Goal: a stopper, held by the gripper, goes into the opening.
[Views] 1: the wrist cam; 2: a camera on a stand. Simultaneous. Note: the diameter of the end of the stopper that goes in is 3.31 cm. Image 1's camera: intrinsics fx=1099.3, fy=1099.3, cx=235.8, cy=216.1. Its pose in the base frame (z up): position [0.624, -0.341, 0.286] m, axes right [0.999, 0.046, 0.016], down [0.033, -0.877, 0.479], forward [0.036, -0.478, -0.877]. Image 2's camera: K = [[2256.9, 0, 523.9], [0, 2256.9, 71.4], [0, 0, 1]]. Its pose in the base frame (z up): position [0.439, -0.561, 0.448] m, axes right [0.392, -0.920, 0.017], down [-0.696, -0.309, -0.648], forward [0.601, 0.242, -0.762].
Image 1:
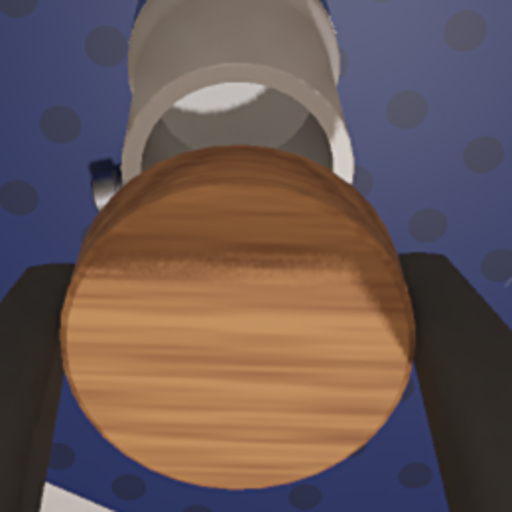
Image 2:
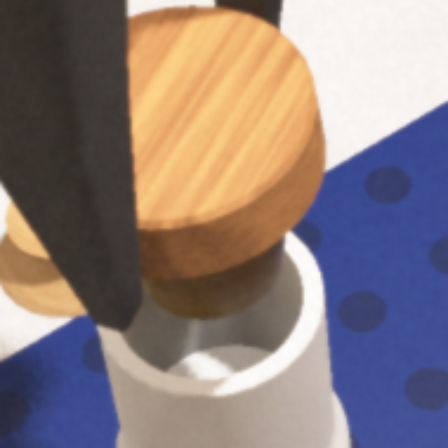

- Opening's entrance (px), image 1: (237, 173)
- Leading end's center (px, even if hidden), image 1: (238, 216)
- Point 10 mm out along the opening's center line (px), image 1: (238, 200)
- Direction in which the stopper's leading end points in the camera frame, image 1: [0.01, -0.42, 0.91]
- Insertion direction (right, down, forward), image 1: [-0.02, -0.48, 0.88]
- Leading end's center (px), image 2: (212, 260)
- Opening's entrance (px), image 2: (210, 299)
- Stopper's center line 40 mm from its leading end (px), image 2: (173, 113)
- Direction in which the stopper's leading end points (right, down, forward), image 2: [0.05, 0.65, 0.76]
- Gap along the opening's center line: 12.6 mm
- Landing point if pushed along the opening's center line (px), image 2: (218, 302)
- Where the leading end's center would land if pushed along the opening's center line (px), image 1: (237, 182)
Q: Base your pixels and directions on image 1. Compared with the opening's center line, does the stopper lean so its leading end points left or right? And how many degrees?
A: Right, 1°
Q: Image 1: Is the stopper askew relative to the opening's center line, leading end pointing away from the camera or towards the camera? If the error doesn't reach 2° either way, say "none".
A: Away
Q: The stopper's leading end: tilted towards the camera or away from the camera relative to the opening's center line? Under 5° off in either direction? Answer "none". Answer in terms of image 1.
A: none
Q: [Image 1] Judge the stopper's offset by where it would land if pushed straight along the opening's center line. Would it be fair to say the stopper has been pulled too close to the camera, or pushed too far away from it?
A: pushed
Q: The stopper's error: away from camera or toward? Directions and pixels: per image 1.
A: Away from the camera.
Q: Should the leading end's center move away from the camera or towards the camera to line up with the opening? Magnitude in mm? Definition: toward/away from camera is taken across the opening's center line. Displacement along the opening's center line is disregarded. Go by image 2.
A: Away, 1.0 mm
